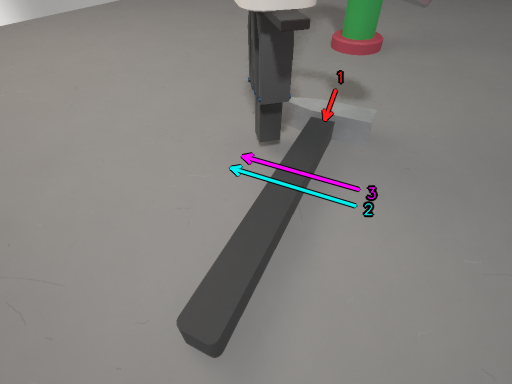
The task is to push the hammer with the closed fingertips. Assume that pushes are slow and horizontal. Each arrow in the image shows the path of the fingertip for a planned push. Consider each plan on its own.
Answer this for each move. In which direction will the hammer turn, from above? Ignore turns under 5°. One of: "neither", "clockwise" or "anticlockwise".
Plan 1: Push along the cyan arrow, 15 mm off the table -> clockwise
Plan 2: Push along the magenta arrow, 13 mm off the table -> clockwise
